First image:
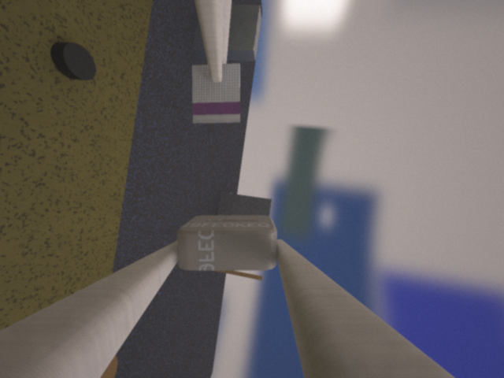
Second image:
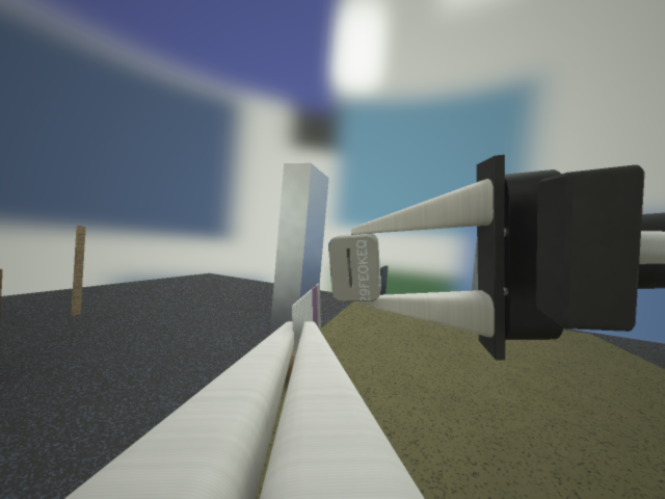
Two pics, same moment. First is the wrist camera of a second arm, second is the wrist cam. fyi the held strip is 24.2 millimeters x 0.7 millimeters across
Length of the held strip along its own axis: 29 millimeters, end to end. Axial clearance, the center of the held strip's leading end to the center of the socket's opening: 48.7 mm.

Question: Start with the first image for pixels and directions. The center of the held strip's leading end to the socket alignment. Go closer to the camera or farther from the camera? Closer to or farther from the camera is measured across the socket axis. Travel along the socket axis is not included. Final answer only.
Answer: closer
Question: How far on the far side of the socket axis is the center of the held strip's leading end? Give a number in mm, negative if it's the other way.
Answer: 8
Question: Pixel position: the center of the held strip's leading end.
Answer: [216, 122]
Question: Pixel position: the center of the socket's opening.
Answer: [231, 220]
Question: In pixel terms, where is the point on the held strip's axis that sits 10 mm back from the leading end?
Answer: [216, 102]
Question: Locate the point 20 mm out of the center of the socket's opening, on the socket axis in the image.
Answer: [231, 179]
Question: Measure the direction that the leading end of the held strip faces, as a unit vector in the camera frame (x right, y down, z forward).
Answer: [0.00, 1.00, 0.04]
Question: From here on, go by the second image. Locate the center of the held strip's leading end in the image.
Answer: [319, 309]
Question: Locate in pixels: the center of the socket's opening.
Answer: [349, 268]
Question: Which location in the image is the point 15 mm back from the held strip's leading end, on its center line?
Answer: [308, 323]
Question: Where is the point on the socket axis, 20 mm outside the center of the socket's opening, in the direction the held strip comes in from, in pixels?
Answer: [343, 276]
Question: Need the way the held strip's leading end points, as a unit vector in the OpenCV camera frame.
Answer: [0.26, -0.13, 0.96]
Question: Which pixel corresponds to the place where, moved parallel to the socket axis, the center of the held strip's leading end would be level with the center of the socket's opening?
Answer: [340, 281]
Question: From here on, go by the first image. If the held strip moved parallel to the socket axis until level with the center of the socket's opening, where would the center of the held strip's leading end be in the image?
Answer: [217, 217]
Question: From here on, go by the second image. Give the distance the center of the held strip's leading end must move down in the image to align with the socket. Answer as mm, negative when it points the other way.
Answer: -9
